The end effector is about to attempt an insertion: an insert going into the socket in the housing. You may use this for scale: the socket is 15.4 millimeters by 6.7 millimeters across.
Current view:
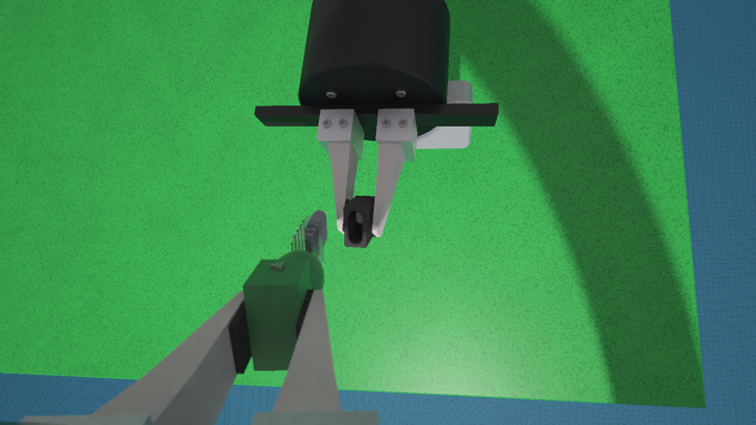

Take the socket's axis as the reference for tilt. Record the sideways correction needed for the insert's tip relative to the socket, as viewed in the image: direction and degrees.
Right, 11.3°
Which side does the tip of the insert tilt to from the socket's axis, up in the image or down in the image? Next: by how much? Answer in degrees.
up, 1.0°
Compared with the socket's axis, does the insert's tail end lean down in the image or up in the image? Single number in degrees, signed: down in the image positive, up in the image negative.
+1.0
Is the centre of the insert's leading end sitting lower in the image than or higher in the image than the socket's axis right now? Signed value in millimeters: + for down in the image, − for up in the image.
-2.9
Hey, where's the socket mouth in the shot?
(354,227)
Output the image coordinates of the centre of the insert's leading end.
(320,225)
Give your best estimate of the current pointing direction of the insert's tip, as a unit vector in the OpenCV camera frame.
[-0.01, -0.29, 0.96]
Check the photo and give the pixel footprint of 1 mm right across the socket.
2.2
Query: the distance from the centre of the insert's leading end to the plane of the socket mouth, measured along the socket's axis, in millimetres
8.8 mm
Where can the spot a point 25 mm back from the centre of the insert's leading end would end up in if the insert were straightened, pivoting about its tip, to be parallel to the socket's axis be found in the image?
(297,246)
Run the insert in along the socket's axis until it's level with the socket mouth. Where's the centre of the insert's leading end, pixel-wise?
(326,219)
